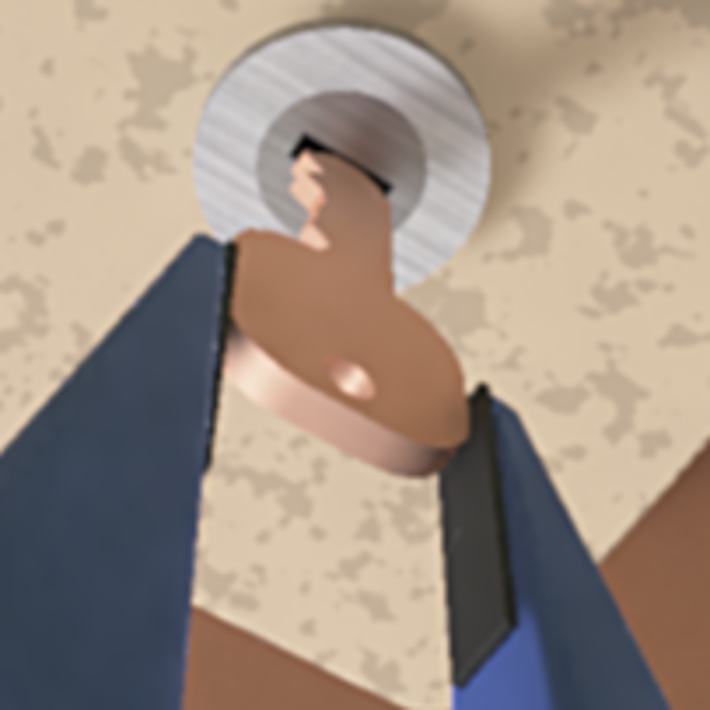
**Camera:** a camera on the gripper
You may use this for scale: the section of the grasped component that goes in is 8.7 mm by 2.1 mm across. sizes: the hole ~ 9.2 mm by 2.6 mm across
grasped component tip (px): [341, 172]
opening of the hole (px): [341, 170]
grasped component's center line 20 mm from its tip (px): [339, 282]
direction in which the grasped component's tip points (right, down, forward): [-0.01, -0.52, 0.86]
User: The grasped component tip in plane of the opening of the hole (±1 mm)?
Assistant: yes
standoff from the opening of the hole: 0.2 mm
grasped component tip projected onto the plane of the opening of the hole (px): [341, 172]
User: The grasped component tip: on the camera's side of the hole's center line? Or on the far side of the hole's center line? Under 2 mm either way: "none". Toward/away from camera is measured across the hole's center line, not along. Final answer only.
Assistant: none
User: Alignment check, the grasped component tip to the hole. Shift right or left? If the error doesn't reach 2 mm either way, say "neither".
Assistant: neither
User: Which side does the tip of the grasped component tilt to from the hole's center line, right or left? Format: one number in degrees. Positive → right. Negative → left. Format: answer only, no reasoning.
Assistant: 0.0
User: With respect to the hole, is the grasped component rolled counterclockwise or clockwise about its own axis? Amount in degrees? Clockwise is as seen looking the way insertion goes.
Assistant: 0.0°
